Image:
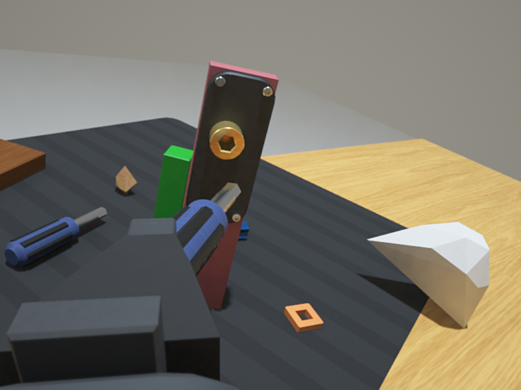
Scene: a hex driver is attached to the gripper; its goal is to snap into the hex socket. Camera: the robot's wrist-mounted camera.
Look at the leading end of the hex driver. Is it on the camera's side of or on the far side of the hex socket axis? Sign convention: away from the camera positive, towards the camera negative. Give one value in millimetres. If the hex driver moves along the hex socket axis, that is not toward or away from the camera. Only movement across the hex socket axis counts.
8.0
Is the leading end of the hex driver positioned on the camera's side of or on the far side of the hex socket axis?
Far side
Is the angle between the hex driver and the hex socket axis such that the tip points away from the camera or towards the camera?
Away
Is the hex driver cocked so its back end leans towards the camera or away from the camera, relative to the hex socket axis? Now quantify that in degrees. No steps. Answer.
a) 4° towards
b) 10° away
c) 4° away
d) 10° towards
d
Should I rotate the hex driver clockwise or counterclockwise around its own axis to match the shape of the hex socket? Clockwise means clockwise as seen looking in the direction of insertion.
Clockwise
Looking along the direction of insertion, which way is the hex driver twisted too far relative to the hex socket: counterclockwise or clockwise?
counterclockwise
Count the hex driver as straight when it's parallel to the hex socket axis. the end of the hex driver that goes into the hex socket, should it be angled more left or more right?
left
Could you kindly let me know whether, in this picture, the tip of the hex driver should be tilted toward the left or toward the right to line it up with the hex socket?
The tip should be tilted toward the left.
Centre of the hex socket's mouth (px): (227, 144)
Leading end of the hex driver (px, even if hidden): (232, 190)
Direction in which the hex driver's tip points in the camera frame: [0.23, -0.34, 0.91]
